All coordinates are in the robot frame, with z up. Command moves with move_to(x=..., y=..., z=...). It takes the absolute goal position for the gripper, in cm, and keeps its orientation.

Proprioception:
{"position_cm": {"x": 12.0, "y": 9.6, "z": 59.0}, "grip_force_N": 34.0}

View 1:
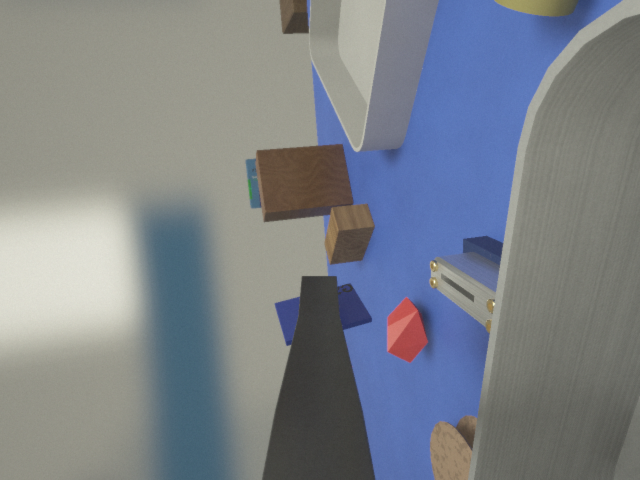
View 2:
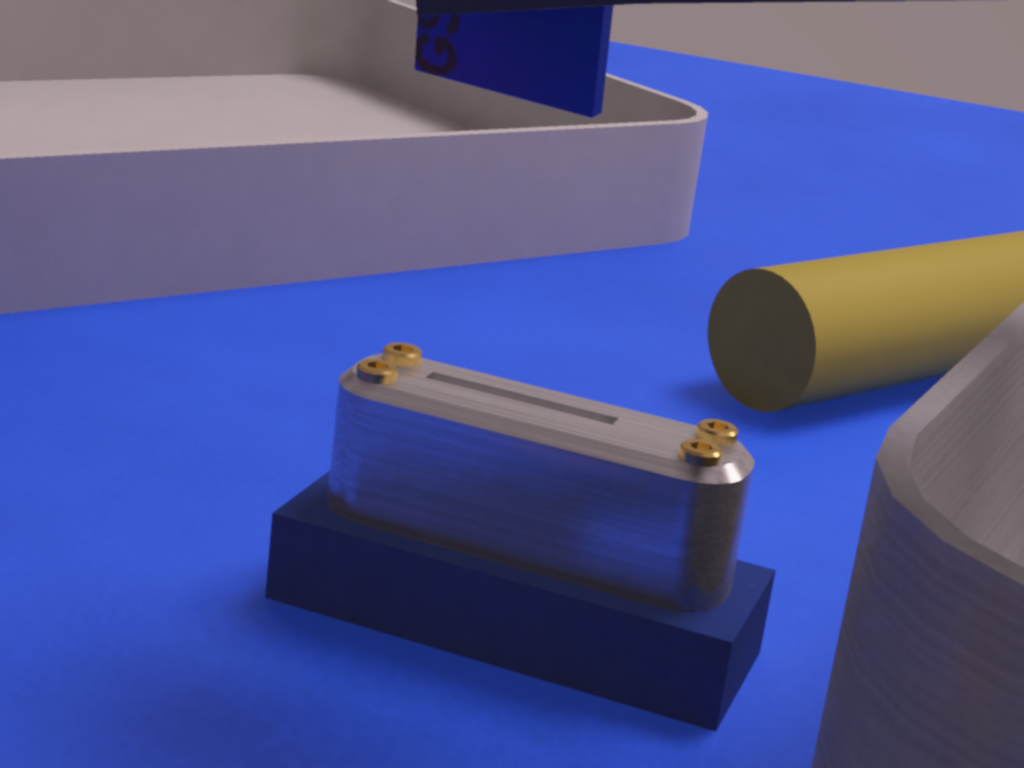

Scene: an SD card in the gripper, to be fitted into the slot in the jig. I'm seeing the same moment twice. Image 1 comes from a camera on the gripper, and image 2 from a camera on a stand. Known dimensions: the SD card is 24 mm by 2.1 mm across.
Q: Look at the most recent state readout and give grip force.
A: 34.0 N
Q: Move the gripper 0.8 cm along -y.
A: move_to(x=12.0, y=8.8, z=59.0)
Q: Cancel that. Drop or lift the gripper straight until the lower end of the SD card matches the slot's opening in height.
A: move_to(x=12.0, y=9.6, z=55.3)
